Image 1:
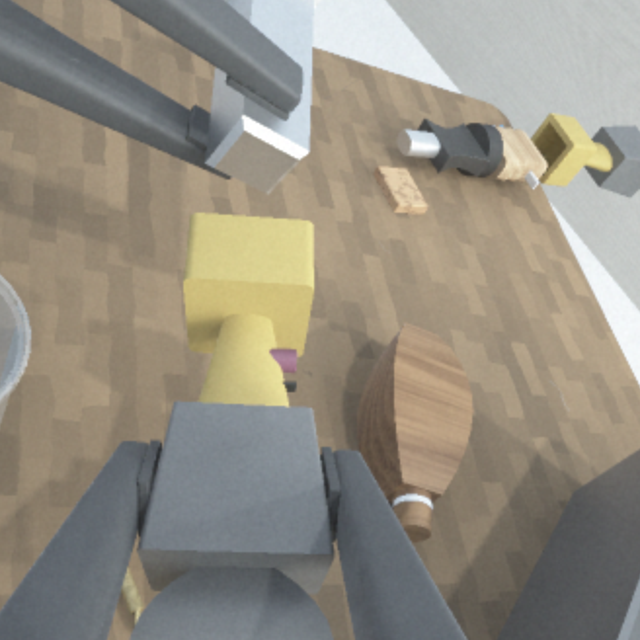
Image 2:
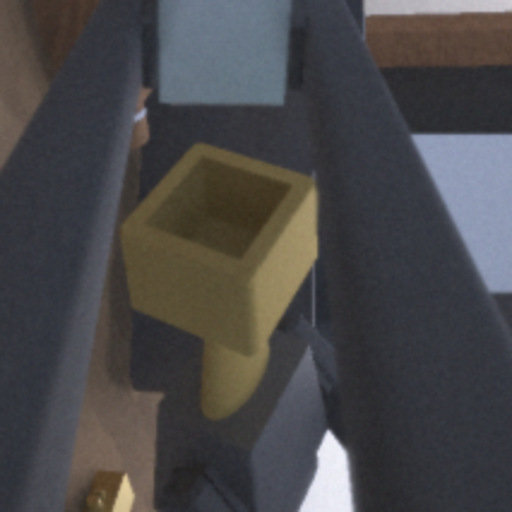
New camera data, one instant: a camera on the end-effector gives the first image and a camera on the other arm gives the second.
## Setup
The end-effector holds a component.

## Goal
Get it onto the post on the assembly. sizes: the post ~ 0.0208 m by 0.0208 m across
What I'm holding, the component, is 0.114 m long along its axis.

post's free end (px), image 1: (255, 163)
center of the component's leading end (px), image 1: (250, 257)
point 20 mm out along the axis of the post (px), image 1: (251, 222)
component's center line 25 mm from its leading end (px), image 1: (246, 338)
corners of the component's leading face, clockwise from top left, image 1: (189, 211), (314, 219), (302, 297), (194, 291)
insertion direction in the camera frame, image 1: [0.03, -0.92, 0.39]
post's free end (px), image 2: (222, 75)
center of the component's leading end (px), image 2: (220, 204)
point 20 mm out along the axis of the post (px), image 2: (220, 161)
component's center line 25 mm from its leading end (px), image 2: (228, 294)
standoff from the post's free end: 0.031 m
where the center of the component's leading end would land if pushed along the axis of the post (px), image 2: (224, 75)
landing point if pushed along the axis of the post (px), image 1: (257, 163)
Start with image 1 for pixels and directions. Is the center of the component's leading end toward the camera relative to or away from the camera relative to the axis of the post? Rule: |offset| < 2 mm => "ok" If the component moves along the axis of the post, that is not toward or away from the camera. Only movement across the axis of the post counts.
ok
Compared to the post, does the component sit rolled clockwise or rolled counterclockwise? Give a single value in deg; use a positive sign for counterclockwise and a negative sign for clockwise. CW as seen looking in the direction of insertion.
29
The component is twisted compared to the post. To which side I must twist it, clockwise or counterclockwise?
Clockwise
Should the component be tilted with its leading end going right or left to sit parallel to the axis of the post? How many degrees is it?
right, 1 degree
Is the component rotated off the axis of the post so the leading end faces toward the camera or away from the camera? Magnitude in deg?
away, 6 degrees
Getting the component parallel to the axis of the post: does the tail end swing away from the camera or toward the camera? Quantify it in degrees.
away, 6 degrees
